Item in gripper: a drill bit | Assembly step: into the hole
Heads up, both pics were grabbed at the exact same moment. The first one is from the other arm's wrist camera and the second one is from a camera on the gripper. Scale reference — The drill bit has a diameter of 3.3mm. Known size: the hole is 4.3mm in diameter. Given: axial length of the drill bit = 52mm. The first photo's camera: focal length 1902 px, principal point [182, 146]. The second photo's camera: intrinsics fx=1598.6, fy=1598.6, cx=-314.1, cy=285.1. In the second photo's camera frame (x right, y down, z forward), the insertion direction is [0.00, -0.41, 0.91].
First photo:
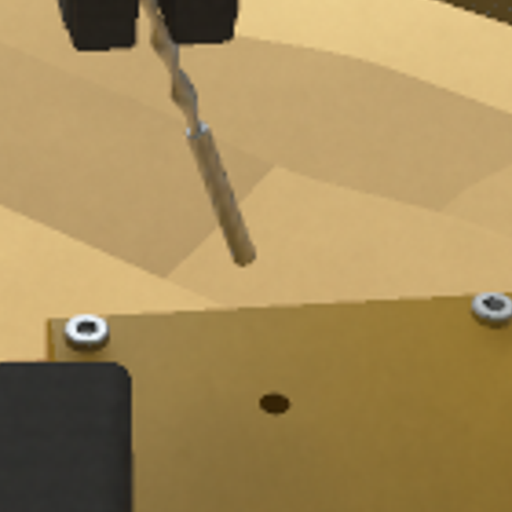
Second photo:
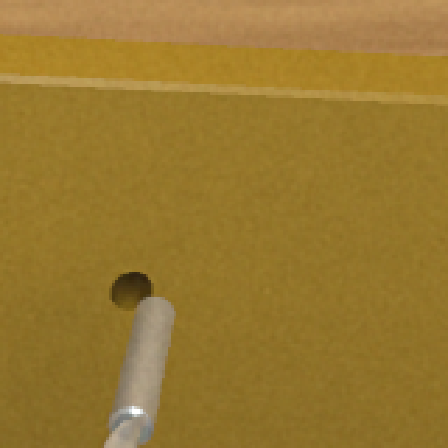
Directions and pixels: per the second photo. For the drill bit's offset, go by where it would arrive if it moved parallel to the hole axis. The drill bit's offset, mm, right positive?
-3.9 mm
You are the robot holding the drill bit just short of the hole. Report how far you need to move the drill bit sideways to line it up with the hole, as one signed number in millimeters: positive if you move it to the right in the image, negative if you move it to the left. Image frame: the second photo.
+3.9 mm
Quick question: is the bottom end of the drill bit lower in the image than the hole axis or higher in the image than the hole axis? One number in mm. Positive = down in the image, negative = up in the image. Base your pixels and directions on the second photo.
-7.1
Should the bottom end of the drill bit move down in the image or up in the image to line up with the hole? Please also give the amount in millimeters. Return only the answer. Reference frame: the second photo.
Down, 7.1 mm
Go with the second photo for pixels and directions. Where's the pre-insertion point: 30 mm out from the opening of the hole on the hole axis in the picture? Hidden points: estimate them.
[222, 437]
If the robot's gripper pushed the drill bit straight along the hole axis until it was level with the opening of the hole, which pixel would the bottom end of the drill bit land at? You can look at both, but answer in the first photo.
[236, 372]
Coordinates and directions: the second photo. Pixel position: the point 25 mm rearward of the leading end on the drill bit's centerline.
[128, 439]
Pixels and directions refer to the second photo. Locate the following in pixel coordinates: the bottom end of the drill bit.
[155, 312]
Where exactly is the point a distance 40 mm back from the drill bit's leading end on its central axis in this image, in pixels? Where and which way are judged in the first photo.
[156, 24]
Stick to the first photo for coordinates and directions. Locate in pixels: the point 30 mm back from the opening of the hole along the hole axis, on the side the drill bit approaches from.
[291, 232]
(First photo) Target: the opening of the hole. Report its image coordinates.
[274, 403]
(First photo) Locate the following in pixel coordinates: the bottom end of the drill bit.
[245, 259]
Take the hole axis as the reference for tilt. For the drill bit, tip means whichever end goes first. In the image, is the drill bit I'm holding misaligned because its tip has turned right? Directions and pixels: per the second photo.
Yes
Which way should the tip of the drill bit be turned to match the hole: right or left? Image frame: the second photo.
Left
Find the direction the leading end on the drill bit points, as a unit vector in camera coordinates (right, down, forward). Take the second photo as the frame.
[0.34, -0.36, 0.87]
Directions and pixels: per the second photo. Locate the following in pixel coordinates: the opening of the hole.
[131, 291]
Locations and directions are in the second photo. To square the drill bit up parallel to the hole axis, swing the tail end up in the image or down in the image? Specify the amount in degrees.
Down, 1°
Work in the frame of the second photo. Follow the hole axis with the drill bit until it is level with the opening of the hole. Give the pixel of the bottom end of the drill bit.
[100, 226]
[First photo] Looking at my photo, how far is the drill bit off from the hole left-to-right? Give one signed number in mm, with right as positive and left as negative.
-5.7 mm
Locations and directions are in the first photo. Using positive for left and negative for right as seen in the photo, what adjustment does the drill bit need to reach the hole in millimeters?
-5.7 mm
